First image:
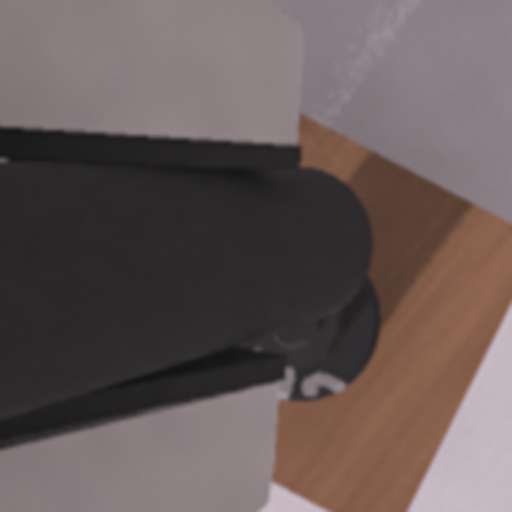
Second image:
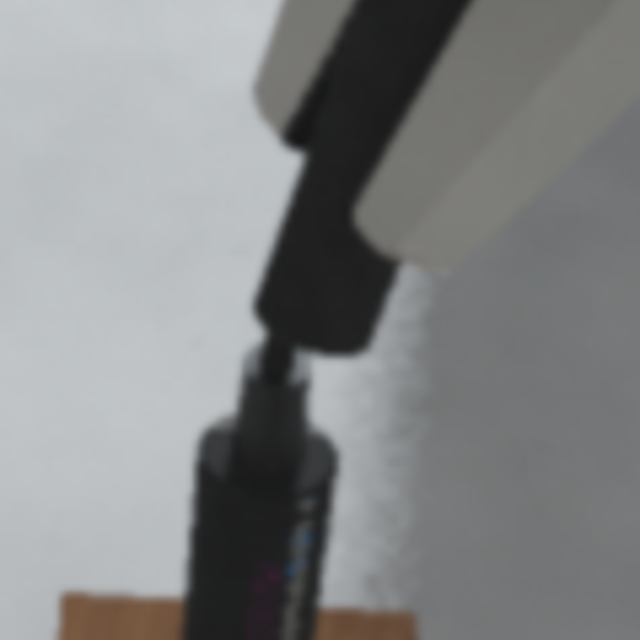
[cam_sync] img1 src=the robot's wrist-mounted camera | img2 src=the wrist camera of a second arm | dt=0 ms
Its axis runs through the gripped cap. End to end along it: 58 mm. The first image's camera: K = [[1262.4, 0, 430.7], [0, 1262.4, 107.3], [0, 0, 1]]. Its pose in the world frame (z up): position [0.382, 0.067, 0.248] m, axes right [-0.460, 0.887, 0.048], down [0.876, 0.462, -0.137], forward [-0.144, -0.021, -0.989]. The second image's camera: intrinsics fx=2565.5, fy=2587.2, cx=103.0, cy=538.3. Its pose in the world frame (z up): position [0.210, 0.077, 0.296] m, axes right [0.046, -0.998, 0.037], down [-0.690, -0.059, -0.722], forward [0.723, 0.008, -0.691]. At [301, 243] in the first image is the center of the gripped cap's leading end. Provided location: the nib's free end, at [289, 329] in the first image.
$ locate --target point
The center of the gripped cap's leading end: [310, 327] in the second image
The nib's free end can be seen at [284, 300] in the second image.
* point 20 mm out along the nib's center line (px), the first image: [266, 342]
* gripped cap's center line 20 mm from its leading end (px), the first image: [170, 262]
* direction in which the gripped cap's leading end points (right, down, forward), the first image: [0.26, 0.05, 0.96]
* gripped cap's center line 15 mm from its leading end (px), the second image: [368, 169]
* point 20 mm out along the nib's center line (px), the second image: [305, 107]
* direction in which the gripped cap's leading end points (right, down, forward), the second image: [-0.28, 0.82, 0.50]
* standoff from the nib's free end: 1.8 mm
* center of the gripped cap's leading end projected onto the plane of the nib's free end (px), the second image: [308, 343]
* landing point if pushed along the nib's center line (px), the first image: [302, 244]

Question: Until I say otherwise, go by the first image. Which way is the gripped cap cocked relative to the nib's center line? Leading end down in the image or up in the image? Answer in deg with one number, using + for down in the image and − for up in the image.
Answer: -5

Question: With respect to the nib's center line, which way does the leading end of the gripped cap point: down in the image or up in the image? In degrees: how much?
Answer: 5° up

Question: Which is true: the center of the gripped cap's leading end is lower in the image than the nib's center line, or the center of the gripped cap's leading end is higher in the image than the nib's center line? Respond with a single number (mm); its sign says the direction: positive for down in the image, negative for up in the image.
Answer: -6.0

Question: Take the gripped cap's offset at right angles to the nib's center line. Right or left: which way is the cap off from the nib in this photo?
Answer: It's off to the right.

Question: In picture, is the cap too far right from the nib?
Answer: Yes

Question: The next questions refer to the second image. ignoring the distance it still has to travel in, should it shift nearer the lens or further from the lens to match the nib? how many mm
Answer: further from the lens, 5.6 mm
